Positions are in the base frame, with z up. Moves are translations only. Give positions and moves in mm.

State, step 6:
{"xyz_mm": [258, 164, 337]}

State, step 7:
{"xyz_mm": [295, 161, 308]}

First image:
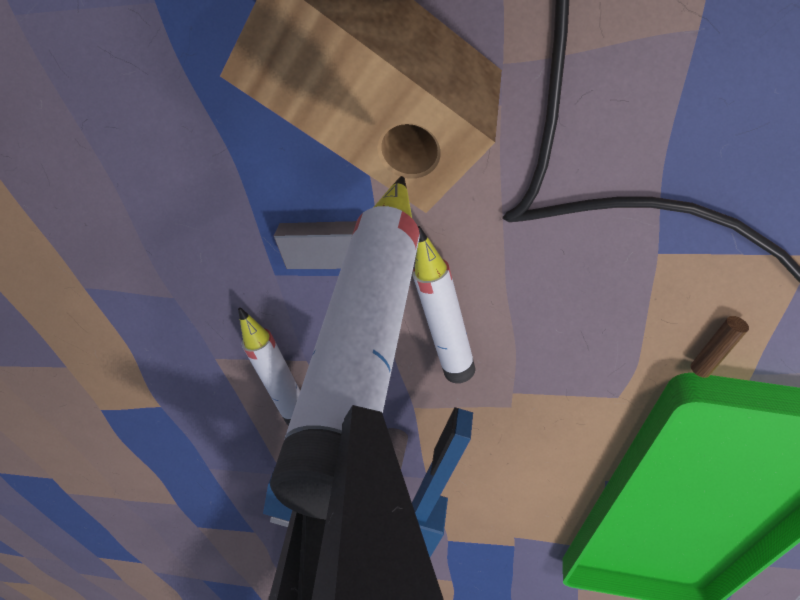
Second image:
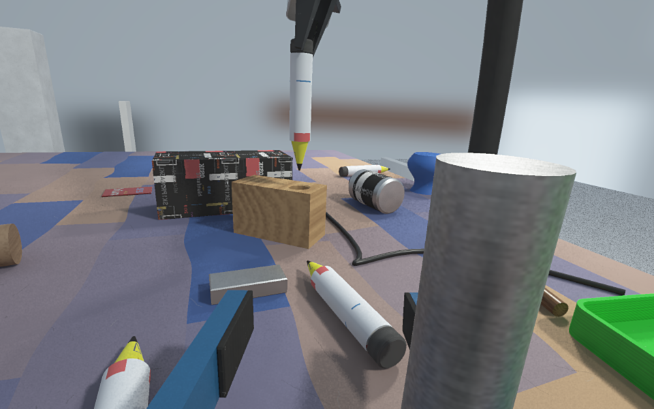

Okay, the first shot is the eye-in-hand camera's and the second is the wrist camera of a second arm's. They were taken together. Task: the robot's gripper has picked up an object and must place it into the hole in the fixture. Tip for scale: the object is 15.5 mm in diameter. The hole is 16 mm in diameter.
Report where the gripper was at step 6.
[258, 164, 337]

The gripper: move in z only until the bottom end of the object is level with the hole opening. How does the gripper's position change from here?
[0, 0, -13]
